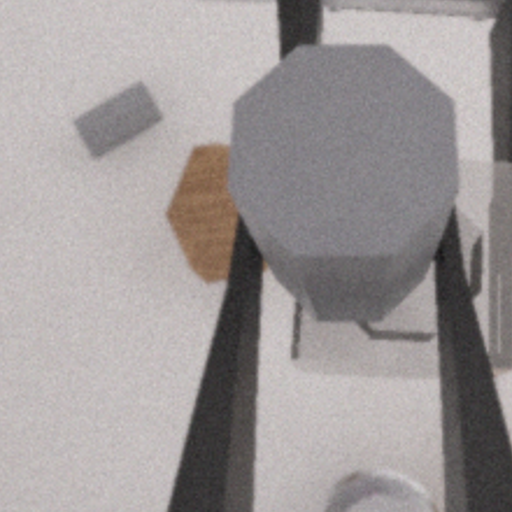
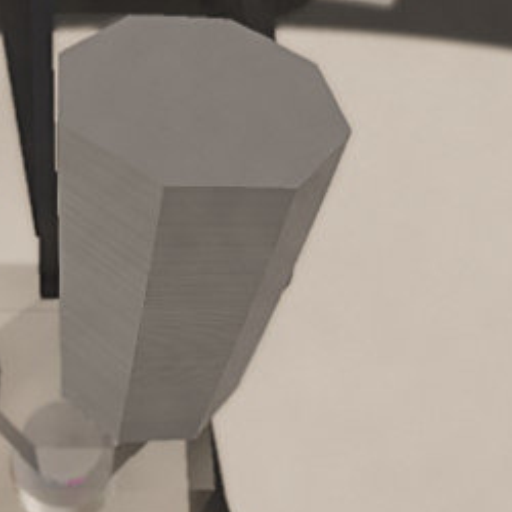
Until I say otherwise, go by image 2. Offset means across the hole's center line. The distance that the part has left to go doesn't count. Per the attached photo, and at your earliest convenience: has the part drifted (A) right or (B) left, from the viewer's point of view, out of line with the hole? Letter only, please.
A
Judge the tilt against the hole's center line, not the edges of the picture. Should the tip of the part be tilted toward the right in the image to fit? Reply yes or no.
yes
